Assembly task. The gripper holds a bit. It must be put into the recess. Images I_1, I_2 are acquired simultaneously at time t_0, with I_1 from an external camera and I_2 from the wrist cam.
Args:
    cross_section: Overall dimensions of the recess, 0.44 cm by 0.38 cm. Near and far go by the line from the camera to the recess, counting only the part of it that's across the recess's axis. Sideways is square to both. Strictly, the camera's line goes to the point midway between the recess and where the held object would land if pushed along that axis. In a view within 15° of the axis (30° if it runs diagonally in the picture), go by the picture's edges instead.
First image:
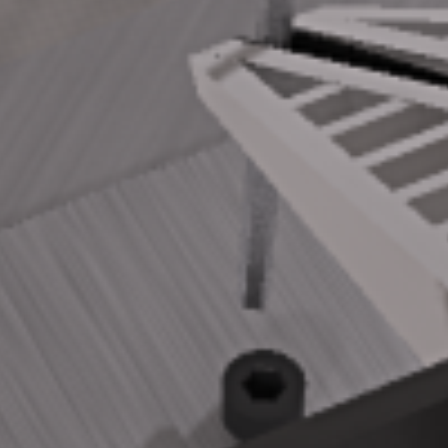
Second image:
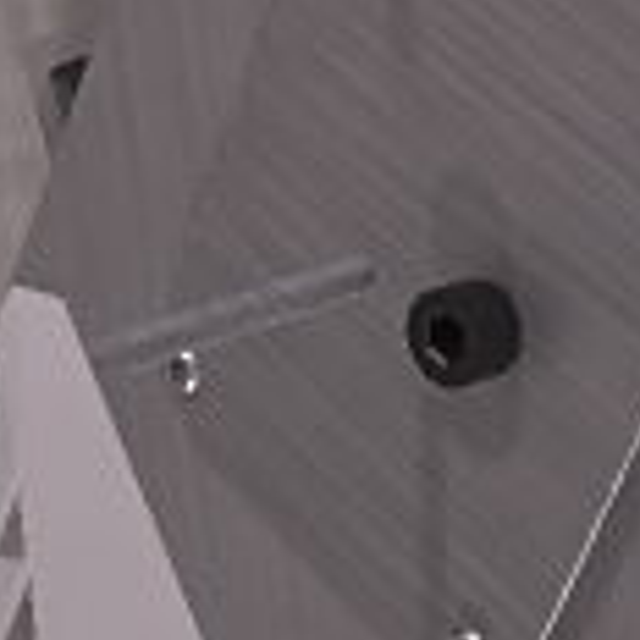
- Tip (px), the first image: (252, 298)
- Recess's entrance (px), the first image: (263, 383)
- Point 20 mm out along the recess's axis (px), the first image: (268, 269)
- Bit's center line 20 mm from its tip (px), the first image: (261, 188)
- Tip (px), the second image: (362, 273)
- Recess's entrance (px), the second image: (444, 338)
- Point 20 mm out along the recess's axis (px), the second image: (284, 386)
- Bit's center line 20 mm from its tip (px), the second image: (205, 325)
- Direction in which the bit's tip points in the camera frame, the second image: [0.71, -0.07, 0.70]
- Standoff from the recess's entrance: 4.3 mm
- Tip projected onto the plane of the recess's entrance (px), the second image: (395, 265)
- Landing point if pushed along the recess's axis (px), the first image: (251, 323)
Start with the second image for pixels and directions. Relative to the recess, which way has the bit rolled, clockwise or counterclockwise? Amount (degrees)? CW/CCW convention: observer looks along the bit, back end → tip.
Can't tell exactly from this view: somewhere between 11° clockwise and 20° counterclockwise. I'd look again from closer, or from another side.
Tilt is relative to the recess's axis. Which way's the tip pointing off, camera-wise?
Away from the camera.
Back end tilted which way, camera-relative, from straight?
Toward the camera.
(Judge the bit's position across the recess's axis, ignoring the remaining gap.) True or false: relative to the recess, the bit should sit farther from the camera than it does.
False
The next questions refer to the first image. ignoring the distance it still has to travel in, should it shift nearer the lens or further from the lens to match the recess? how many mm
nearer the lens, 7.6 mm
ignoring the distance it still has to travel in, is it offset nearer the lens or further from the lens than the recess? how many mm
further from the lens, 7.6 mm
